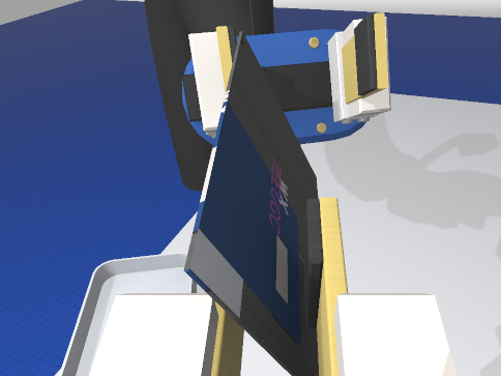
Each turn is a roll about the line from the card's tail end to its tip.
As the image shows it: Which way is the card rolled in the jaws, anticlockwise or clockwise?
anticlockwise

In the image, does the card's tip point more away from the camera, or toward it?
away

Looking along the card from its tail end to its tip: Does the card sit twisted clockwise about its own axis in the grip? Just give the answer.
no

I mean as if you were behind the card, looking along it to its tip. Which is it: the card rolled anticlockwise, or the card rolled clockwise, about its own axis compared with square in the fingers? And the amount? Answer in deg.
anticlockwise, 25°

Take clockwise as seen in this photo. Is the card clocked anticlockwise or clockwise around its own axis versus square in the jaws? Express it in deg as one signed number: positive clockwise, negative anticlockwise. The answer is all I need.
-25
